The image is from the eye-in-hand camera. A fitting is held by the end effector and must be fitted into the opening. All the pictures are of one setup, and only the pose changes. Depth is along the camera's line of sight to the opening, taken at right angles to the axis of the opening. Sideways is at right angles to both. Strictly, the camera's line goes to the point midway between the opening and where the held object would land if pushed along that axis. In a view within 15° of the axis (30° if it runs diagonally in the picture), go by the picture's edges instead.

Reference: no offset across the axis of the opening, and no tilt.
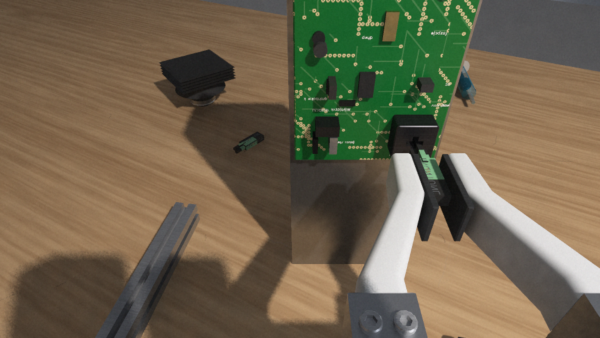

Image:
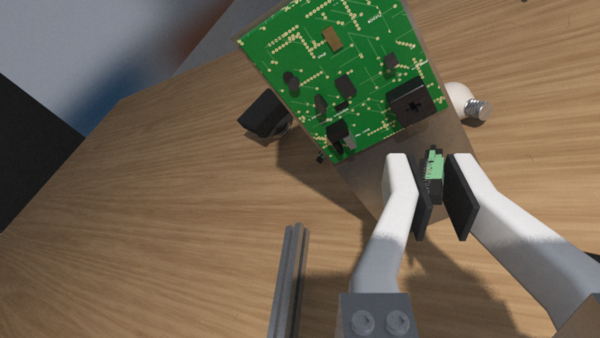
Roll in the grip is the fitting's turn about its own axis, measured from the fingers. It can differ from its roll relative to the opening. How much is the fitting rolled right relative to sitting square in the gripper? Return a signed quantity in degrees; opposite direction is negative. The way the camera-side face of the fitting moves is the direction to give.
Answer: -20

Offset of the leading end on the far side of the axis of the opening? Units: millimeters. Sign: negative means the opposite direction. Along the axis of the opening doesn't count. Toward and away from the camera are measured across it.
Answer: +3.6

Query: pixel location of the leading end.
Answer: (434, 150)

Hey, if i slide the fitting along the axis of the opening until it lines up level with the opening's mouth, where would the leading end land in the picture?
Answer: (416, 113)

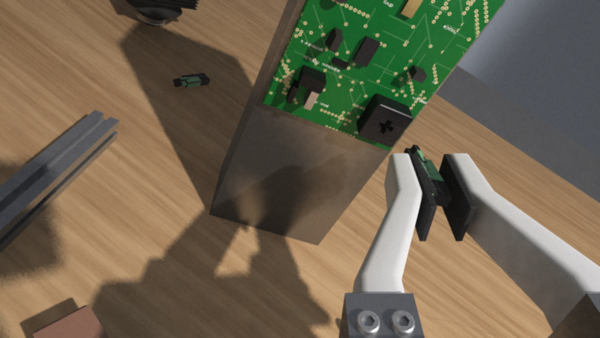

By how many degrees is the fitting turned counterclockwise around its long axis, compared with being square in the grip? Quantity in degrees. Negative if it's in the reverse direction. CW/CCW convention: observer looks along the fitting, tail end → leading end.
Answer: -18

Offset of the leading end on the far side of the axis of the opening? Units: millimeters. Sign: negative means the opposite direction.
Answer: +7.8

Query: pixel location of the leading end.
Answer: (411, 150)

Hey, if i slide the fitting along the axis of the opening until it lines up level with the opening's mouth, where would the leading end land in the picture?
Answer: (406, 135)

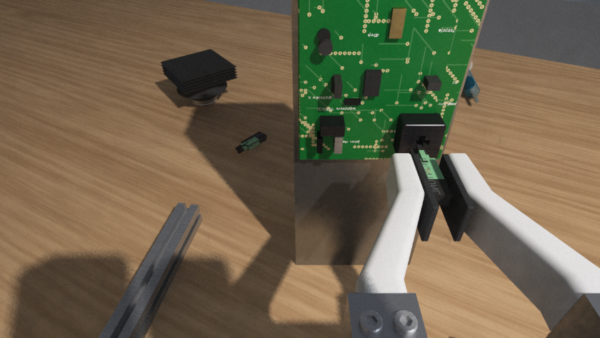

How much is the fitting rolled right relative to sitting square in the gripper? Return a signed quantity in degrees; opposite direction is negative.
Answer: 0

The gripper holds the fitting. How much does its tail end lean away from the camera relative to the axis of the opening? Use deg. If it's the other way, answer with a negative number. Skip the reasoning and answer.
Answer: 0

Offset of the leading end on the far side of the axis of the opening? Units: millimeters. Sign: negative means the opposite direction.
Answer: +0.8

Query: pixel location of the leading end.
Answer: (417, 150)

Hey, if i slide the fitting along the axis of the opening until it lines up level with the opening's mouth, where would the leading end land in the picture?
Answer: (415, 146)

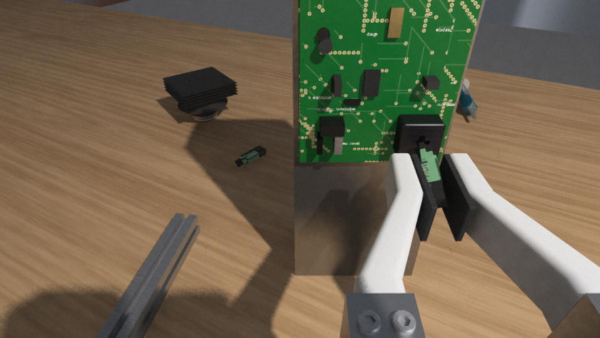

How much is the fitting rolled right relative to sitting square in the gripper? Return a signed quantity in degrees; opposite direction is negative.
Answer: -26

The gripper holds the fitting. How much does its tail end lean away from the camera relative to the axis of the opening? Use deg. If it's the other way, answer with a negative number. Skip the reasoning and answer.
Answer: +7

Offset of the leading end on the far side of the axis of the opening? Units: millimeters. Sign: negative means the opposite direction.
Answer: +0.1

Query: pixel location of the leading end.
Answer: (422, 147)

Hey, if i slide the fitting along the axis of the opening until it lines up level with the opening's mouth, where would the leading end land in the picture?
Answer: (420, 143)

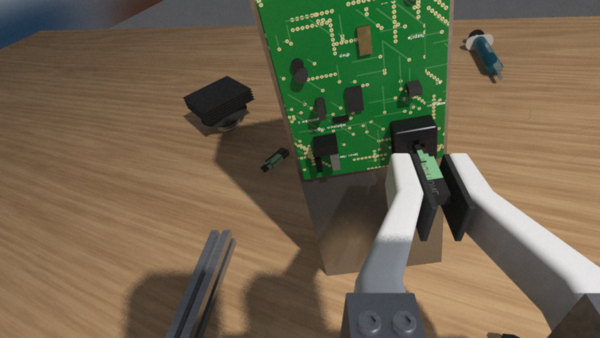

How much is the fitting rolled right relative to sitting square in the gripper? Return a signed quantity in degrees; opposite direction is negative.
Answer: -12

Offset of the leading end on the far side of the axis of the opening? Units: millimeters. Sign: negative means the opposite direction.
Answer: +0.2

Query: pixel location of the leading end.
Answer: (417, 150)

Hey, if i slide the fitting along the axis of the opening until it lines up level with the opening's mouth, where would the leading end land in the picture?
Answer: (415, 147)

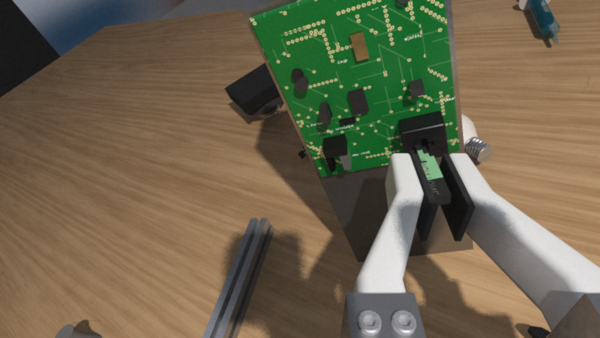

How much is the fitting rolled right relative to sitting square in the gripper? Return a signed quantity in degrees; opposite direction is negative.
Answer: -15

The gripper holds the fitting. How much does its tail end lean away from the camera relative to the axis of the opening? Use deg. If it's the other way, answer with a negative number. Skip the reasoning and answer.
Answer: -3

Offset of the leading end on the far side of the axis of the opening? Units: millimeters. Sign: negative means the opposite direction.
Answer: +0.7

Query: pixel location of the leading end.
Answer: (417, 150)

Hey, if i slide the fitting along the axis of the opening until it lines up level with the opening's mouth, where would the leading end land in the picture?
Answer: (417, 147)

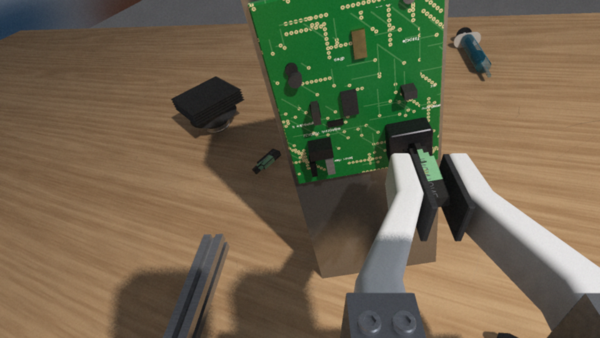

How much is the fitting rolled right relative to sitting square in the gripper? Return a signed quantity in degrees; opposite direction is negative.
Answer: -14

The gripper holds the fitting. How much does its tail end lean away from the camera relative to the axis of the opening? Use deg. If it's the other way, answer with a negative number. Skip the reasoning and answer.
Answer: +2

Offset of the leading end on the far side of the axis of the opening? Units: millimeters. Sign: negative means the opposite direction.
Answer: -0.1

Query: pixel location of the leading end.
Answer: (417, 148)

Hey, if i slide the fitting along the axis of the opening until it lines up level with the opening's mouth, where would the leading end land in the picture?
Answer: (417, 147)
